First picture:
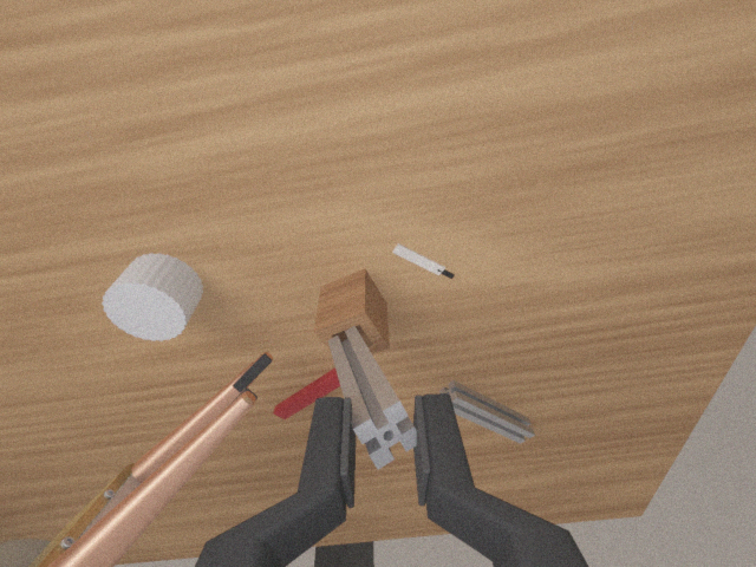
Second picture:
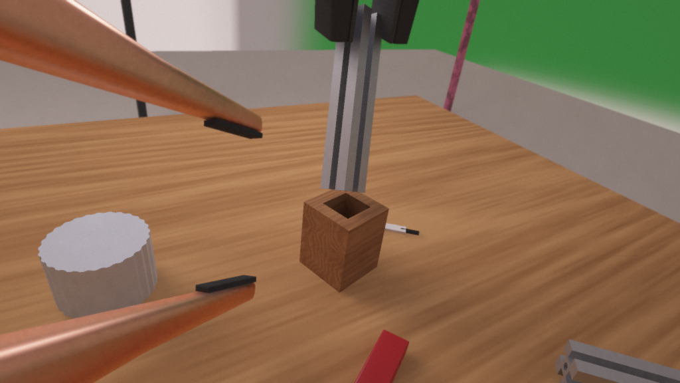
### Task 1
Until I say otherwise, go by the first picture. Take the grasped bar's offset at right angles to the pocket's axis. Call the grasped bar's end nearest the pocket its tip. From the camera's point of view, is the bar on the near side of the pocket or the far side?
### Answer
The near side.

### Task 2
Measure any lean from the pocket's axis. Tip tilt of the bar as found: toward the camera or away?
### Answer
As found, the tip is tilted 29° away from the camera.

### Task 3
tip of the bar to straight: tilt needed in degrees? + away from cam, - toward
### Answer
-29°

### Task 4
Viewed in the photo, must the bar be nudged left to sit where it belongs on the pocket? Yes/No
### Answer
No

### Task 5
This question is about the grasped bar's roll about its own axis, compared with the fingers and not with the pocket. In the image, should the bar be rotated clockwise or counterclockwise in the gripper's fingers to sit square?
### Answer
clockwise

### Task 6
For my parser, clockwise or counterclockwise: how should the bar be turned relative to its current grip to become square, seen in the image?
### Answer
clockwise

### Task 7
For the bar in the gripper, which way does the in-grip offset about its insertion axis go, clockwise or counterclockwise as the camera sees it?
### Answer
counterclockwise

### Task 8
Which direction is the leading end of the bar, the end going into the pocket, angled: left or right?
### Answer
left
